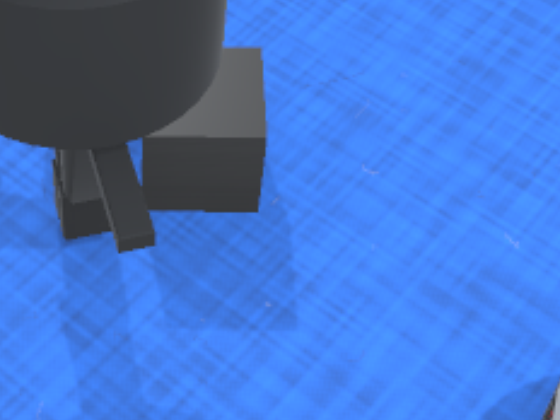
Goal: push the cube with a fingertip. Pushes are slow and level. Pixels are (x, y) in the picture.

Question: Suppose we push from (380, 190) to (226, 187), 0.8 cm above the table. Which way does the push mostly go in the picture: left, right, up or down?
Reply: left

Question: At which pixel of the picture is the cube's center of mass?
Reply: (201, 129)

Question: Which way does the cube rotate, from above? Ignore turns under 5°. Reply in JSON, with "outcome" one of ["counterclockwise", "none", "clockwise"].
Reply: {"outcome": "clockwise"}
